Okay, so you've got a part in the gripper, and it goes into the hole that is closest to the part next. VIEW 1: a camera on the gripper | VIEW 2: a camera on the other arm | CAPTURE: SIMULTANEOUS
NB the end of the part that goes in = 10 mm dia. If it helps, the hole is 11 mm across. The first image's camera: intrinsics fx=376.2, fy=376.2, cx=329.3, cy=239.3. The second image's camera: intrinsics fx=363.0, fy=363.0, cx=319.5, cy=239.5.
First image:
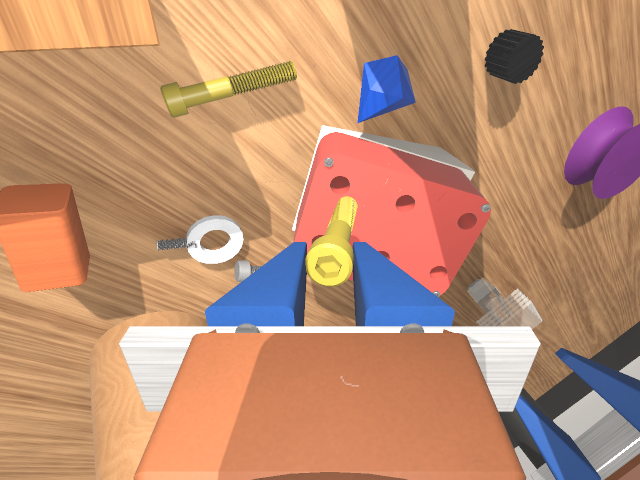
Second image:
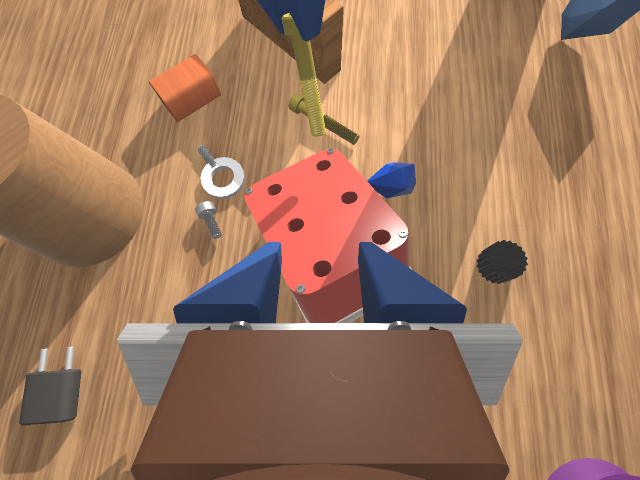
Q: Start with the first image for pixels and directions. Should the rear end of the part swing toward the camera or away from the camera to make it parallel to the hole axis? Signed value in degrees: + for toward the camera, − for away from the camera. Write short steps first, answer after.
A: Tip at (347, 205)
50 mm back along its center line: (334, 246)
If it were straight, that would be at (352, 265)
The difference has a component of 19.0 px toward the camera
At about 2.28 px/mm, that's 19.0 / 2.28 = 8.3 mm
Its rear end leans asin(8.3 / 50) = 10° that way, so its tip points away from the camera
Final answer: -10
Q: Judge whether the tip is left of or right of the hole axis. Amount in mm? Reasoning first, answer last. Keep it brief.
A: Tip at (347, 205), hole at (340, 185)
Gap along the axis ≈ 28.1 mm
Pushed straight in, it lands at (345, 183)
Its miss has a component of 5.2 px right
Scale that way ≈ 1.83 px/mm
Offset = 5.2 / 1.83 = 2.8 mm
Final answer: 2.8 mm right
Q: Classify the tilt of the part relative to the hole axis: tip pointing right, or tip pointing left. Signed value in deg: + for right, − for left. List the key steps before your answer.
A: Tip at (347, 205)
50 mm back along its center line: (334, 246)
If it were straight, that would be at (352, 265)
The difference has a component of 16.3 px left
At about 2.74 px/mm, that's 16.3 / 2.74 = 5.9 mm
Its rear end leans asin(5.9 / 50) = 7° that way, so its tip points right
Final answer: +7
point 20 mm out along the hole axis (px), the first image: (341, 201)
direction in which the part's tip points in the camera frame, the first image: [0.13, -0.37, 0.92]
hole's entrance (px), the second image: (323, 165)
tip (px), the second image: (318, 133)
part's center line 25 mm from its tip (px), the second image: (311, 94)
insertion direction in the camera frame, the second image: [0.21, 0.59, 0.78]
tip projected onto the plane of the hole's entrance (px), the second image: (327, 165)
